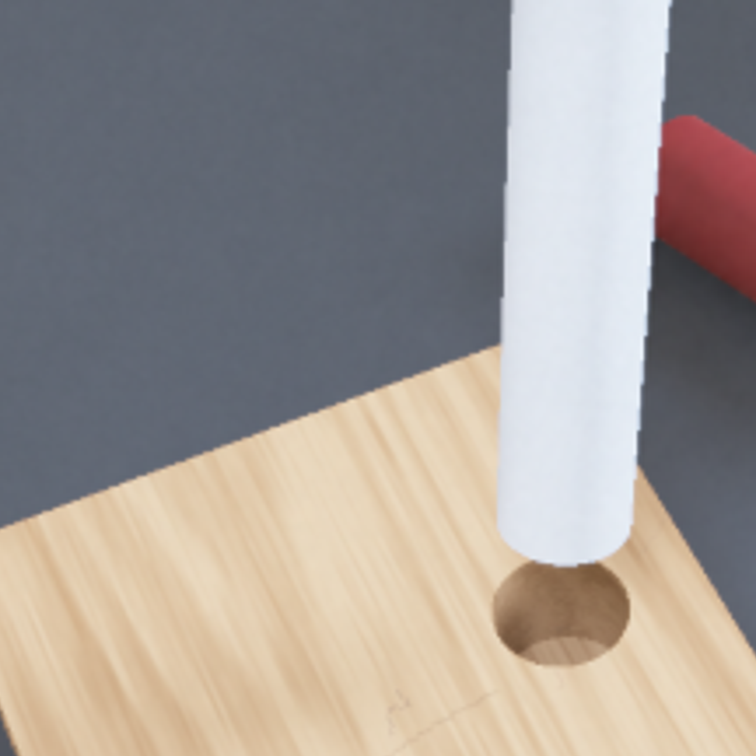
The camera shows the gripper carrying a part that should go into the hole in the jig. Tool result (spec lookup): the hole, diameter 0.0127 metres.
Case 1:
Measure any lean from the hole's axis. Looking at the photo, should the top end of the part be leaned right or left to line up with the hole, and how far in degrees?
Left, 5.0°

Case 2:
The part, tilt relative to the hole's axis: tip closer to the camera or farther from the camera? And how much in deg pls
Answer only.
10.9° closer

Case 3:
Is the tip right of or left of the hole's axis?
Right

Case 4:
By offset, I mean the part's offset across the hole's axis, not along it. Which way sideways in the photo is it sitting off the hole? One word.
right

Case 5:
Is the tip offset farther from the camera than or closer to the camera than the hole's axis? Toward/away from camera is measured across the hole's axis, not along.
Closer

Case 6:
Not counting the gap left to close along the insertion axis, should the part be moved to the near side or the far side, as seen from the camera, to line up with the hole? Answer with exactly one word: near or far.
far
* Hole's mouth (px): [560, 609]
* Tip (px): [563, 519]
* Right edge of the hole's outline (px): [630, 605]
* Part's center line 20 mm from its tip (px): [573, 335]
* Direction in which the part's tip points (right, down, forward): [-0.05, 0.76, 0.65]
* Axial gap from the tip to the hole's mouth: 15 mm
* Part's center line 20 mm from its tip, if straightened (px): [554, 368]
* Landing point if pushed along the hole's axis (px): [569, 618]
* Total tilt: 12.0°
